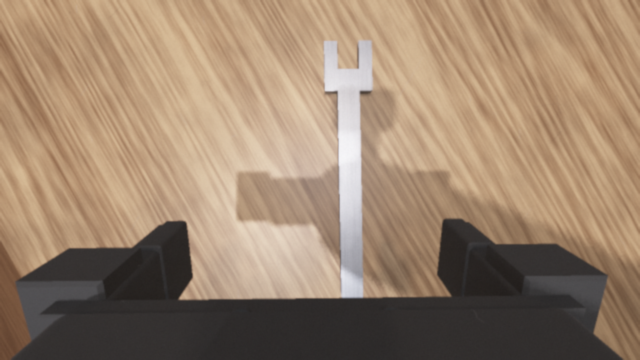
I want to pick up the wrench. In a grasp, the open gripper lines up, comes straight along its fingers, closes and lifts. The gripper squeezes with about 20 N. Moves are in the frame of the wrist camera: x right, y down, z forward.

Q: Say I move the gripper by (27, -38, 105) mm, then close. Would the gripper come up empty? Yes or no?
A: No

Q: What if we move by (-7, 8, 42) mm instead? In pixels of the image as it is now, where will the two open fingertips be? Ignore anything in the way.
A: (208, 248) and (396, 246)

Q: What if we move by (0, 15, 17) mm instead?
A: (205, 275) and (425, 273)

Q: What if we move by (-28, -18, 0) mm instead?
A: (121, 206) and (370, 204)

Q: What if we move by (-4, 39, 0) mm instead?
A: (181, 348) and (429, 344)
